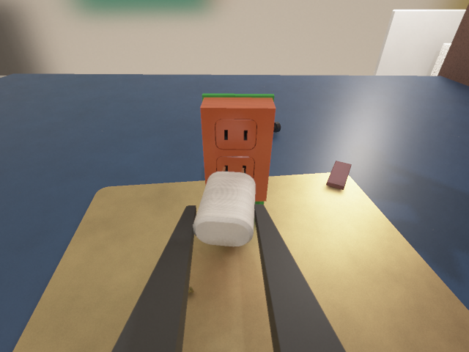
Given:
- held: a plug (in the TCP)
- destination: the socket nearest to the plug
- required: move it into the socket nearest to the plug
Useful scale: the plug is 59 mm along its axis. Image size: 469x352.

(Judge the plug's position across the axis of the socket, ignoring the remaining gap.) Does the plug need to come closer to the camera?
No.
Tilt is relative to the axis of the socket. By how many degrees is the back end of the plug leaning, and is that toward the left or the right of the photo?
4°, toward the left.
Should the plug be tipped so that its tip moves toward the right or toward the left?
Its tip should move toward the left.
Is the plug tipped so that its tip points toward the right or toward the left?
Its tip points toward the right.
